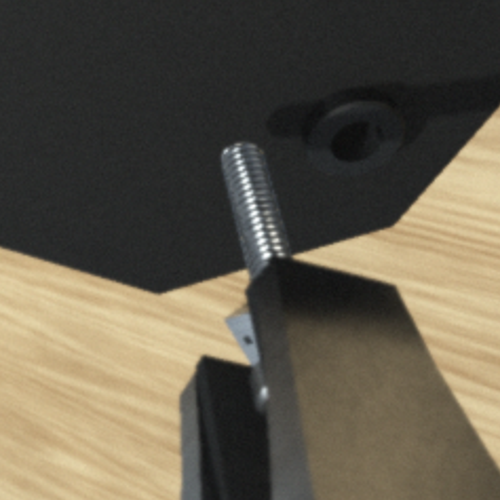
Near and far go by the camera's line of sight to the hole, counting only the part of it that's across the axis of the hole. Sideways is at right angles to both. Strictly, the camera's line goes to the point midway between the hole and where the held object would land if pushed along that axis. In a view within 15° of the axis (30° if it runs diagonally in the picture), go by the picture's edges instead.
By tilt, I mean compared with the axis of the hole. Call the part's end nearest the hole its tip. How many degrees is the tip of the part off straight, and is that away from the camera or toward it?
2°, toward the camera

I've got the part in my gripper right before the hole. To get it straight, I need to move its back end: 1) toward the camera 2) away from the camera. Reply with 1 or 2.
1

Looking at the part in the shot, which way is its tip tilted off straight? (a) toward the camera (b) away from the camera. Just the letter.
a

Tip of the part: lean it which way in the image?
Left

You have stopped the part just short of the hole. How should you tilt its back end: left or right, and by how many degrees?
Right, 2°

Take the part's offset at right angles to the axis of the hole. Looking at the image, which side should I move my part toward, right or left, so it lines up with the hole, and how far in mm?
Right, 12.6 mm

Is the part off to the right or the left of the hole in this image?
The left
